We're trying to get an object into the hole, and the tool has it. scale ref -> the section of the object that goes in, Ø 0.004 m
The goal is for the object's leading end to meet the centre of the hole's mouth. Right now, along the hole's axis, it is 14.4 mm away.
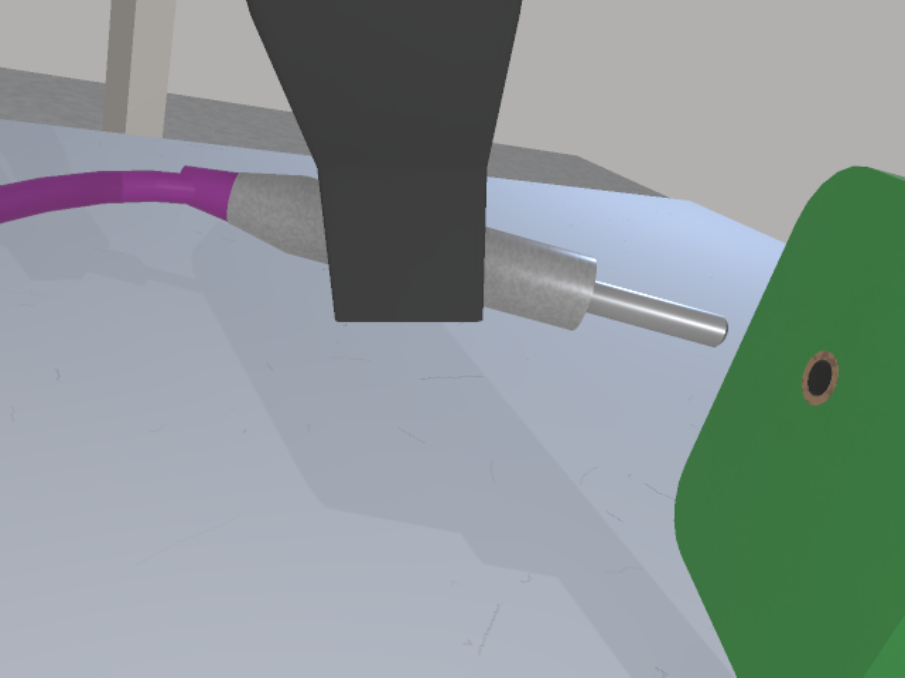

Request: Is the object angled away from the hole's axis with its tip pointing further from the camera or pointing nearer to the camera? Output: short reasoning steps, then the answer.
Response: Tip at [722, 332]
50 mm back along its center line: [317, 220]
If it were straight, that would be at [312, 236]
The difference has a component of 1.2 px further from the camera
At about 0.68 px/mm, that's 1.2 / 0.68 = 1.8 mm
Its back end leans asin(1.8 / 50) = 2° that way, so its tip points nearer to the camera
So: Nearer
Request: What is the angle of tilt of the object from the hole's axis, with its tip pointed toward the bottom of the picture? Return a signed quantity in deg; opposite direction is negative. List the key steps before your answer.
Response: Tip at [722, 332]
50 mm back along its center line: [317, 220]
If it were straight, that would be at [312, 236]
The difference has a component of 16.5 px toward the top of the picture
At about 8.87 px/mm, that's 16.5 / 8.87 = 1.9 mm
Its back end leans asin(1.9 / 50) = 2° that way, so its tip points toward the bottom of the picture
So: 2
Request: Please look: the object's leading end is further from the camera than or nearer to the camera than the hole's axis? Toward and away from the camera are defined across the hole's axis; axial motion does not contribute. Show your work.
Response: Tip at [722, 332], hole at [819, 378]
Gap along the axis ≈ 14.4 mm
Pushed straight in, it lands at [829, 358]
Its miss has a component of 4.2 px nearer to the camera
Scale that way ≈ 4.97 px/mm
Offset = 4.2 / 4.97 = 0.8 mm
So: Nearer
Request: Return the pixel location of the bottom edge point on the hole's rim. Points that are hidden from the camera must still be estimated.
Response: [814, 396]
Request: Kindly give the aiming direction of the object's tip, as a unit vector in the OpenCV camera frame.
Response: [0.96, 0.26, 0.10]
